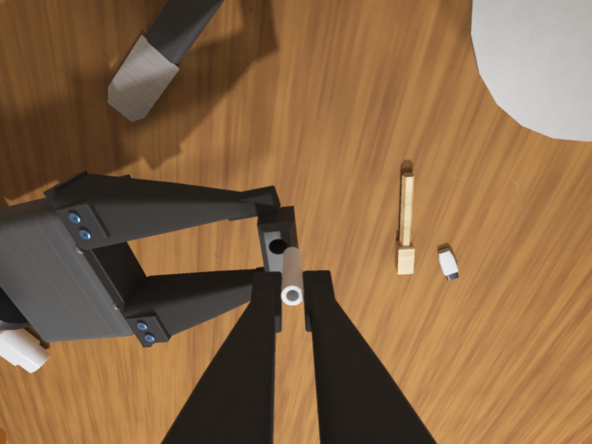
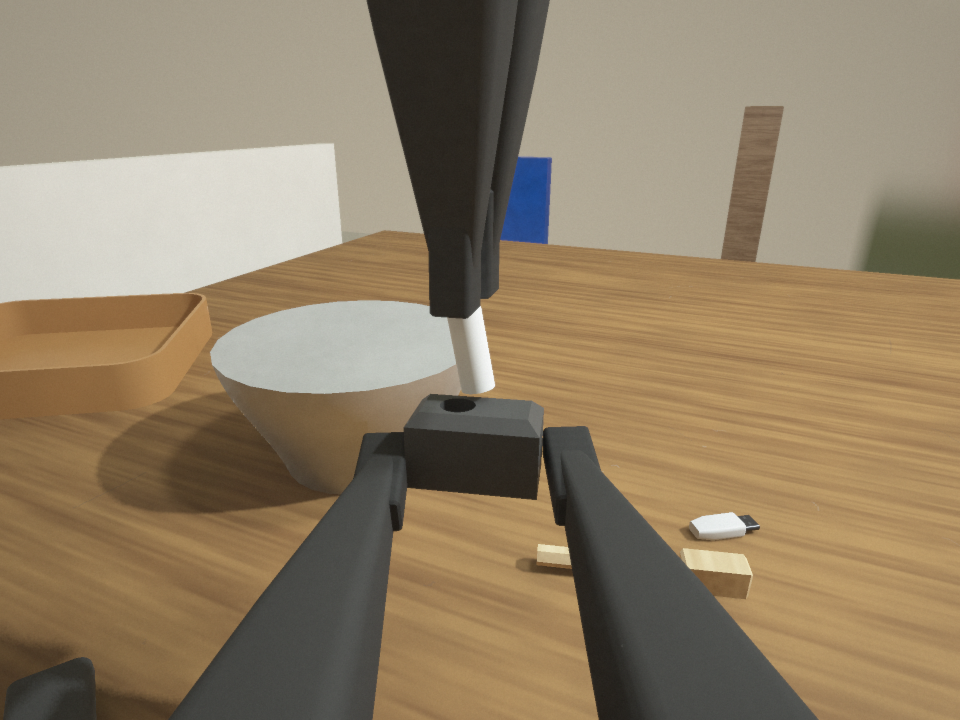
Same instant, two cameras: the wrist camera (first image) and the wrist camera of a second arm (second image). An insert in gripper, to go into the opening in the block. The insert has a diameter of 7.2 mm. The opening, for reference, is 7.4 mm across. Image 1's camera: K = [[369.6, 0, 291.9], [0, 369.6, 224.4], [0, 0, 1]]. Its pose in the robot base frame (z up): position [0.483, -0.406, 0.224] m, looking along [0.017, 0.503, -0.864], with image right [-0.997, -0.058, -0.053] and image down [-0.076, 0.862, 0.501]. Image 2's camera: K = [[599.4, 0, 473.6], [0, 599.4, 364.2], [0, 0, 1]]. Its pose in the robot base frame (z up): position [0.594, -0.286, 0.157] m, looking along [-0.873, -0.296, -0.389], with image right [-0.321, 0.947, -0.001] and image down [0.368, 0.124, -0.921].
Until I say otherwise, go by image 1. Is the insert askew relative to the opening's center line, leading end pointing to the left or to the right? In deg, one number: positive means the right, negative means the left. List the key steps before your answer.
Leading end at (292,255)
30 mm back along its center line: (292,292)
If it were straight, that would be at (293,307)
The difference has a component of 1.4 px to the left
At about 3.11 px/mm, that's 1.4 / 3.11 = 0.5 mm
Its back end leans asin(0.5 / 30) = 1° that way, so its leading end points to the right
Answer: 1
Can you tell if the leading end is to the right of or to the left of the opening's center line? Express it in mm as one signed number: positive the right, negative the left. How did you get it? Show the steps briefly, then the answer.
Leading end at (292,255), opening at (277,246)
Gap along the axis ≈ 2.0 mm
Pushed straight in, it lands at (292,252)
Its miss has a component of 14.2 px to the right
Scale that way ≈ 2.51 px/mm
Offset = 14.2 / 2.51 = 5.7 mm
Answer: 5.7
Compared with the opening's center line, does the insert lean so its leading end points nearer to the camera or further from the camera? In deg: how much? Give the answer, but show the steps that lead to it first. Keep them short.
If it were straight, the insert would be seen about 34° from end-on
It's seen about 23° from end-on
Its back end leans 34 - 23 = 11° nearer to the camera, so its leading end points further from the camera
Answer: Further, 11°
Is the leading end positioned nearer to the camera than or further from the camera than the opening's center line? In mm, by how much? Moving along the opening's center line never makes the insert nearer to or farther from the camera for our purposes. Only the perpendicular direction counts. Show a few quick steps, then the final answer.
Image 1: leading end at (292,255), opening at (277,246)
Image 2: leading end at (478,387), opening at (457,405)
Let g be the gap along the axis, d the offset away from image 1's camera, and s the offset to the right in image 1
s ≈ 5.7 mm
In image 1 it looks 3.2 mm out along the axis: 0.54 g + 0.84 d - 0.03 s = 3.2
In image 2 it looks 3.6 mm out along the axis: 0.92 g - 0.12 d + 0.37 s = 3.6
Solving: g = 2.0 mm, d = 2.7 mm
Answer: Further, 2.7 mm
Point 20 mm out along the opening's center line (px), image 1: (276,277)
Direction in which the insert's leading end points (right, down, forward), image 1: [0.00, -0.32, 0.95]
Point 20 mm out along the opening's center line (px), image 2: (457,309)
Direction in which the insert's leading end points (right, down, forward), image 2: [0.18, 0.94, 0.28]
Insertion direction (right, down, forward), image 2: [-0.01, 0.95, 0.32]
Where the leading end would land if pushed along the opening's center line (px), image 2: (478,396)
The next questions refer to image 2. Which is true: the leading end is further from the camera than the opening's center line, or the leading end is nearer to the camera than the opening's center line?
Further
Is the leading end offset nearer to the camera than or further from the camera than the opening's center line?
Further
